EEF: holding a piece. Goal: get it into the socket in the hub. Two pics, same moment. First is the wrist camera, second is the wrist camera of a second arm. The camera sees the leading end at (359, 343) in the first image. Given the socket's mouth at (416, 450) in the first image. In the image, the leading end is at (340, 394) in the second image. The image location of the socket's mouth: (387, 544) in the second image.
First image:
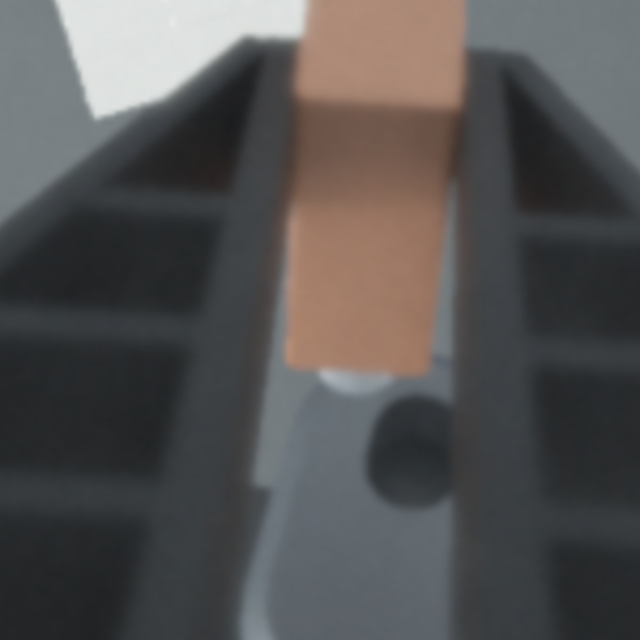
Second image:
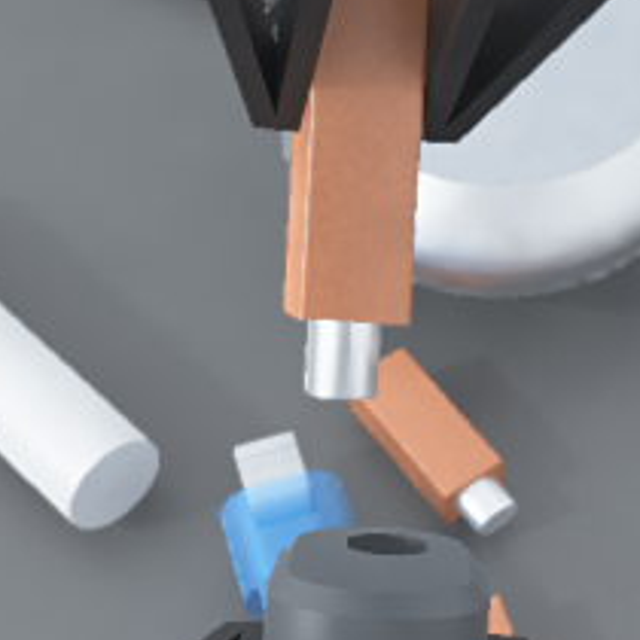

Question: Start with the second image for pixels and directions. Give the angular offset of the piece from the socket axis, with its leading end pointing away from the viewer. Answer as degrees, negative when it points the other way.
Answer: 0
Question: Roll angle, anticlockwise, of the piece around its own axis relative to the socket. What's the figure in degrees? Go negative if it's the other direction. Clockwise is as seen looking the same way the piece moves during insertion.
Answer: 10
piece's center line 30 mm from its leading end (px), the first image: (381, 58)
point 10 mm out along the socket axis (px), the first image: (425, 375)
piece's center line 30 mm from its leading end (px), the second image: (362, 13)
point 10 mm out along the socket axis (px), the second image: (395, 422)
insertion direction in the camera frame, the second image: [-0.07, 0.99, 0.12]
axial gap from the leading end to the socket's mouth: 12.0 mm
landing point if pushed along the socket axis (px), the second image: (332, 540)
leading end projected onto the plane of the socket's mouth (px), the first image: (351, 434)
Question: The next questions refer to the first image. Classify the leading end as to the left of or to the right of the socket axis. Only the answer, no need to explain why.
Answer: left
